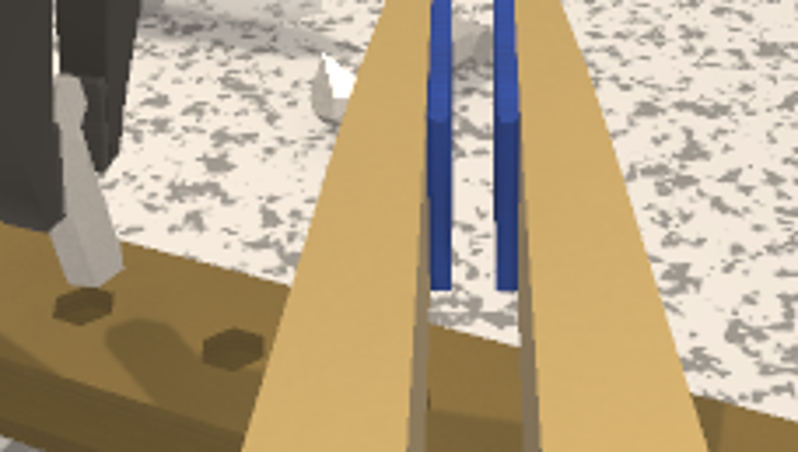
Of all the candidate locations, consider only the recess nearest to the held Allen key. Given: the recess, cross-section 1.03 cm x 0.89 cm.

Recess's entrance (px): [83, 305]
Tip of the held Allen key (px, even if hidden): [95, 267]
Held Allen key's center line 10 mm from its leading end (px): [78, 220]
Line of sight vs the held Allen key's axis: 47°
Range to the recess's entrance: 22.5 cm
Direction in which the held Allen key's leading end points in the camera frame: [0.12, 0.81, 0.57]
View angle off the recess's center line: 55°
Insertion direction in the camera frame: [0.01, 0.92, 0.38]
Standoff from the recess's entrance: 8 mm
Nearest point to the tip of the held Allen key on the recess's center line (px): [78, 263]
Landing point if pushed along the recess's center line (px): [100, 310]

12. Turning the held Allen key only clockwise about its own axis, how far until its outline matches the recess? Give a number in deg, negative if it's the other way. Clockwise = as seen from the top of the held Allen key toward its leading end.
9

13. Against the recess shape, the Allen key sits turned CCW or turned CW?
CCW

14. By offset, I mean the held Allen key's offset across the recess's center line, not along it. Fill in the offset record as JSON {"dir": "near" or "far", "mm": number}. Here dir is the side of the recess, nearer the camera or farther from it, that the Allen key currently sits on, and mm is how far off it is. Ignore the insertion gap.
{"dir": "near", "mm": 2}

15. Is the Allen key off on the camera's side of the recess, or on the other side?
the camera's side

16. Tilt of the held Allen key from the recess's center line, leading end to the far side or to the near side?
Far side

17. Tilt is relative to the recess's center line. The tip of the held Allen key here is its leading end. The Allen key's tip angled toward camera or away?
away

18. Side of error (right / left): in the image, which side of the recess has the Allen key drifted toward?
Right

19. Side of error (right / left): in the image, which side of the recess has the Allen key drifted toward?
Right
